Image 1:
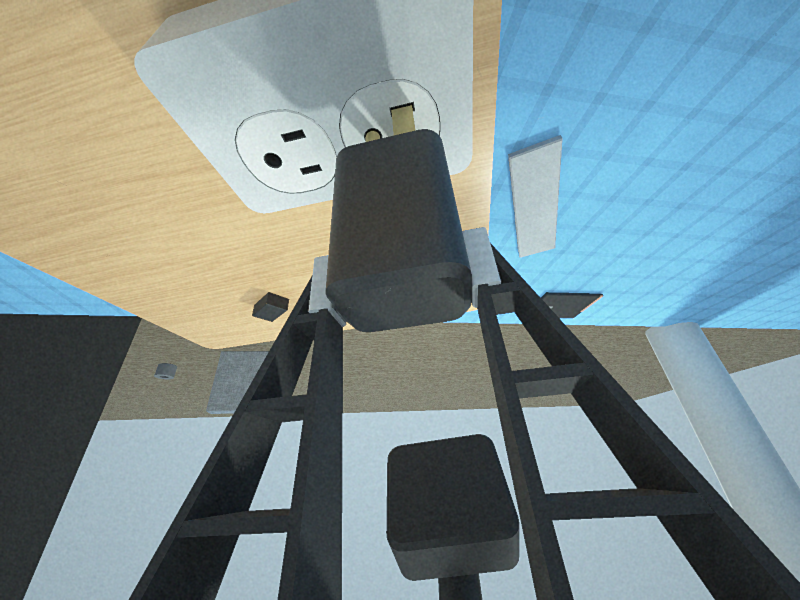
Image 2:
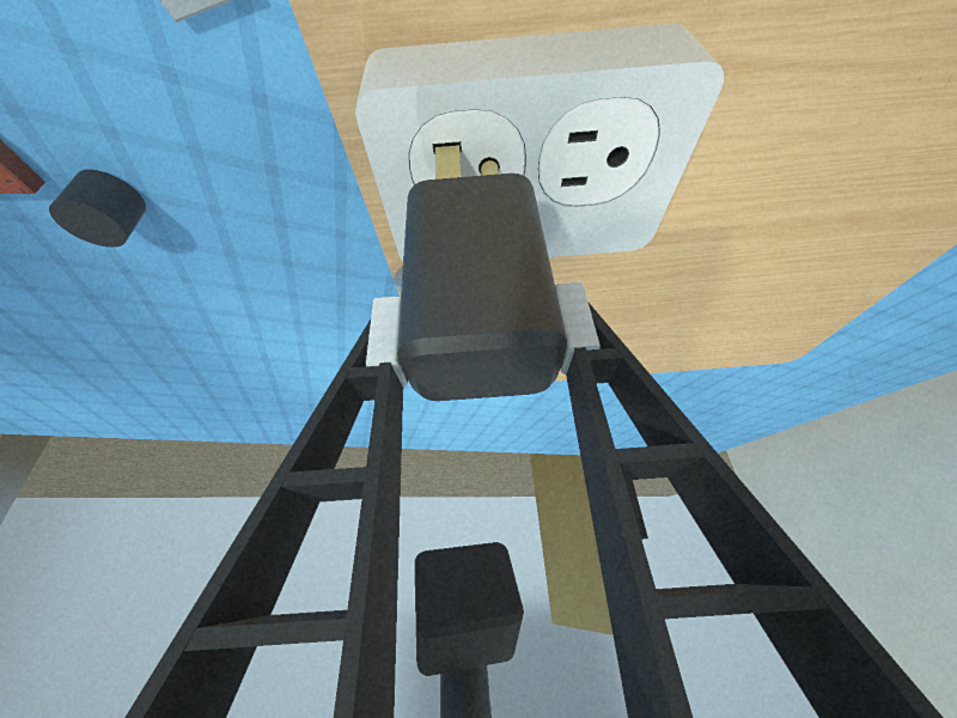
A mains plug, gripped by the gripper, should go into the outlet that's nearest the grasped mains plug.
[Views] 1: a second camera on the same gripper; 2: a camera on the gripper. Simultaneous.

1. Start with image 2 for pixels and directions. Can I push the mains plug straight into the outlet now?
Yes. It's lined up and straight, so slide it straight in.
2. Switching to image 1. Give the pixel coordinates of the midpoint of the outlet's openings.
[390, 133]
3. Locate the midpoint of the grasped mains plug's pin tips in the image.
[390, 133]
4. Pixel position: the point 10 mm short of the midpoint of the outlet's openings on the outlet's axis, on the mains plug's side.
[392, 151]
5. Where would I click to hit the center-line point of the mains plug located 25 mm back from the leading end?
[394, 183]
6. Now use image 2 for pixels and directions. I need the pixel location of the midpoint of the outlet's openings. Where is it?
[468, 169]
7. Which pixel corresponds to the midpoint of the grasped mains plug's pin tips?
[468, 169]
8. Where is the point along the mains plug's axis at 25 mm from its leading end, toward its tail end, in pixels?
[473, 230]
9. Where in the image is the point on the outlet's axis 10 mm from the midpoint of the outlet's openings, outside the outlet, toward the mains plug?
[469, 191]
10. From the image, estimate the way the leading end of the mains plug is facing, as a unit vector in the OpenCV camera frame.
[-0.06, -0.86, 0.51]
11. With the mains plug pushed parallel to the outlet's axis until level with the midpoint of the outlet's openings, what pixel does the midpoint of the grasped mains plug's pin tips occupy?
[468, 169]
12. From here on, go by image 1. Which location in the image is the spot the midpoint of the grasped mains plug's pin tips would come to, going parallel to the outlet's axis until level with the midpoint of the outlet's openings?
[390, 133]
